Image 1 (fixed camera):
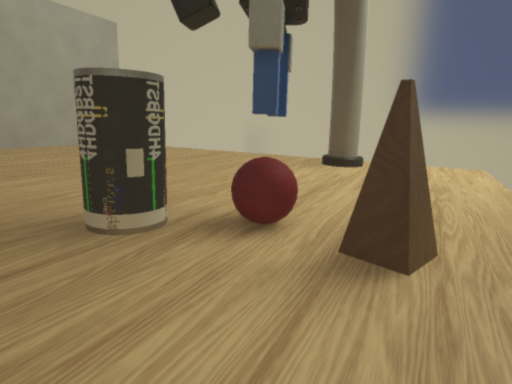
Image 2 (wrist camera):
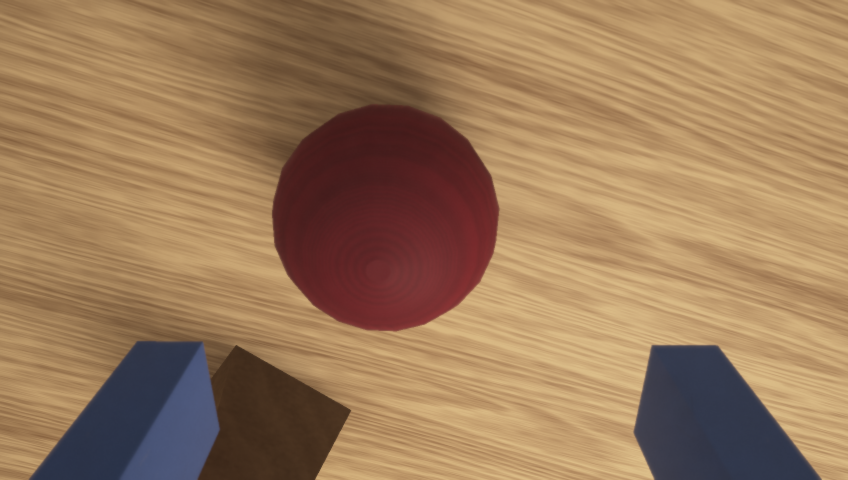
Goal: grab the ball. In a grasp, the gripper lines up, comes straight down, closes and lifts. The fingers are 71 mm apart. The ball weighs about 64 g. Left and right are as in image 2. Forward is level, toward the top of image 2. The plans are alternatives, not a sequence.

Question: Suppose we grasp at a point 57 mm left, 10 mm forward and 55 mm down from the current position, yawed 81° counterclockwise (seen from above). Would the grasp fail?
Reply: Yes.

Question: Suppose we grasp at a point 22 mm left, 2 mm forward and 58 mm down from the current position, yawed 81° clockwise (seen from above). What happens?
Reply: It's held firmly, and lifts cleanly.

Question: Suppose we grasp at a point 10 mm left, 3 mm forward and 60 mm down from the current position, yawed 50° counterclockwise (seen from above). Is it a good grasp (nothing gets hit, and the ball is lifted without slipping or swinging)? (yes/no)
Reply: yes

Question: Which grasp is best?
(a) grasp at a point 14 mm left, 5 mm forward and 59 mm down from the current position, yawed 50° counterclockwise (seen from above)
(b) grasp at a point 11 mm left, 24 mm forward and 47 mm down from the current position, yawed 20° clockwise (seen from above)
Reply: (a)

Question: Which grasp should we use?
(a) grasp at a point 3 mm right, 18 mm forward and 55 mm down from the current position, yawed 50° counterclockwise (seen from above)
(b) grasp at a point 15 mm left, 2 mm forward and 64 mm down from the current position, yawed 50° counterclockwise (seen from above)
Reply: (b)

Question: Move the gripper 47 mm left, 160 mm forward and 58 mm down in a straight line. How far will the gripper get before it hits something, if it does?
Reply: About 85 mm

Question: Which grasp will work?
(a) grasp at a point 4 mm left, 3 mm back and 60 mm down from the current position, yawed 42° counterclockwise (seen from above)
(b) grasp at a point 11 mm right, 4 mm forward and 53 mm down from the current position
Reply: (a)

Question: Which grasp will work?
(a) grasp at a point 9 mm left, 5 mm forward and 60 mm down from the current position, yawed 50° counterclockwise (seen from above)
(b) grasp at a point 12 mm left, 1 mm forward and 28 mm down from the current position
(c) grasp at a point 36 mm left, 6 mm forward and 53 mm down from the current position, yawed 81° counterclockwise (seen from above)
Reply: (a)
